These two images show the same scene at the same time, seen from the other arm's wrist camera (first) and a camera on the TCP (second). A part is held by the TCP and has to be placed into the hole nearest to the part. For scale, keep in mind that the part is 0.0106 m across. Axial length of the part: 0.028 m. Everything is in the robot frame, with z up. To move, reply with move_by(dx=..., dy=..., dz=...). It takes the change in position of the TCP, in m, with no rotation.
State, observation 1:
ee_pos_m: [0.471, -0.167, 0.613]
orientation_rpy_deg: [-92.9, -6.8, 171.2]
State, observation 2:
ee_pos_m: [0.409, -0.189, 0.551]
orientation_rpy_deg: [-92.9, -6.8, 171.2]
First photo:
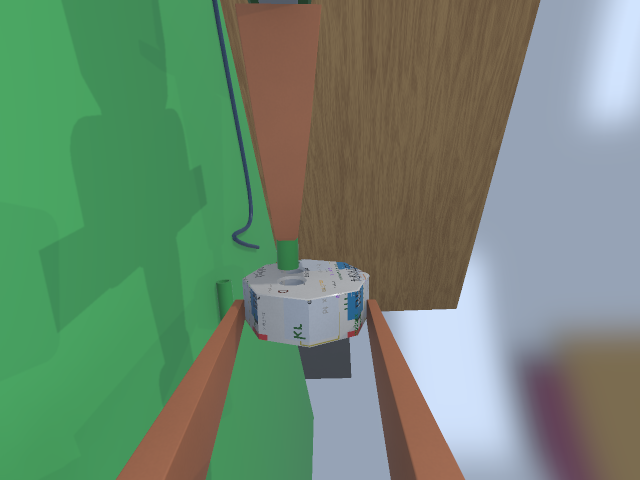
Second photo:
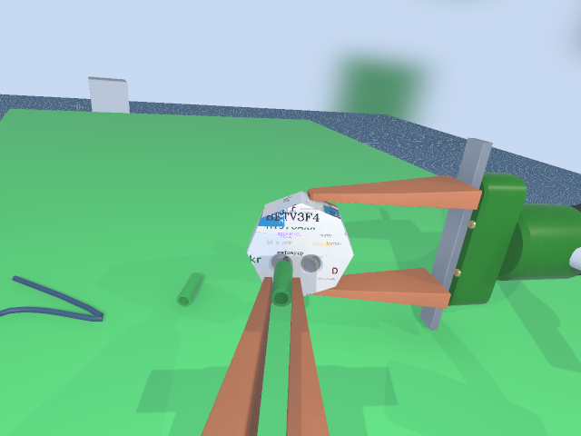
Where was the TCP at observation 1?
[0.471, -0.167, 0.613]
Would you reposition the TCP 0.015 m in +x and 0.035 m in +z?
move_by(dx=0.015, dy=0.000, dz=0.035)
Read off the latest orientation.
[-92.9, -6.8, 171.2]
